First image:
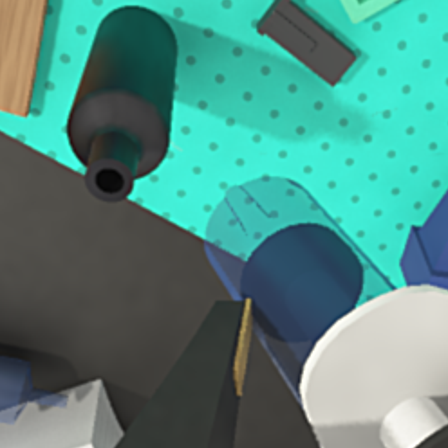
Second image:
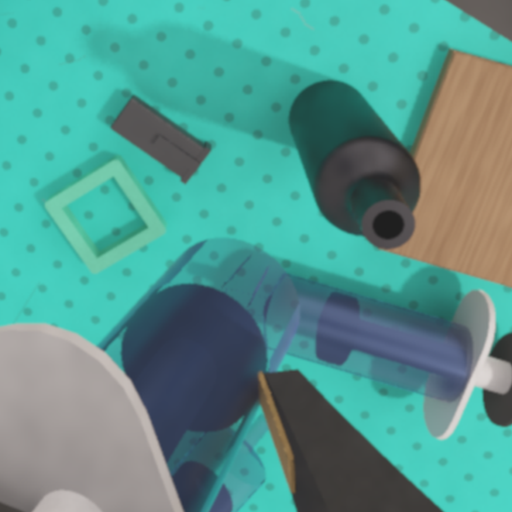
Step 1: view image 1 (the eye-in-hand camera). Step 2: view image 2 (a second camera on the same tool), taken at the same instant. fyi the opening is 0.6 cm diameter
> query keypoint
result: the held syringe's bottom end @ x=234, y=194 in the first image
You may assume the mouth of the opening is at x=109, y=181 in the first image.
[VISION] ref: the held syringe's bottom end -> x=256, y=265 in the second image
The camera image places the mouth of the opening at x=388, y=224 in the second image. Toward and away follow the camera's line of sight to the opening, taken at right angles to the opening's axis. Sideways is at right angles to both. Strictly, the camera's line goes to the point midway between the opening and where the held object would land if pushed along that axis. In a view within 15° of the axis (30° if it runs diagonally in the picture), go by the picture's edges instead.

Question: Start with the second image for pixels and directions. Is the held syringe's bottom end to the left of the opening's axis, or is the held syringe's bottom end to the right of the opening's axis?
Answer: Left
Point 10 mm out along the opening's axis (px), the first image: x=104, y=204
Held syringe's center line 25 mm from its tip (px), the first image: x=282, y=257
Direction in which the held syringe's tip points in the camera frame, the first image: [-0.44, -0.56, 0.70]
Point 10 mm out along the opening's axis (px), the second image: x=399, y=245
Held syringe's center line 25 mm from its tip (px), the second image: x=213, y=328
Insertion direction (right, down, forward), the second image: [0.10, -0.24, 0.96]
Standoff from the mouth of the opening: 12.2 mm
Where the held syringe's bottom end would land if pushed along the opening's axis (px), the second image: x=253, y=240
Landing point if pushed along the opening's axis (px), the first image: x=233, y=167
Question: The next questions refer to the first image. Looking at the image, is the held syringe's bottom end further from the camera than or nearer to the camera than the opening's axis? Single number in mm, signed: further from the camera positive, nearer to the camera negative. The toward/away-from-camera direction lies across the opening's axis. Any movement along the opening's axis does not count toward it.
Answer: -6.3
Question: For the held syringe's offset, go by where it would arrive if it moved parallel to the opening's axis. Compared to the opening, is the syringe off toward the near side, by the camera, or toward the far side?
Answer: Toward the near side, 6.3 mm.
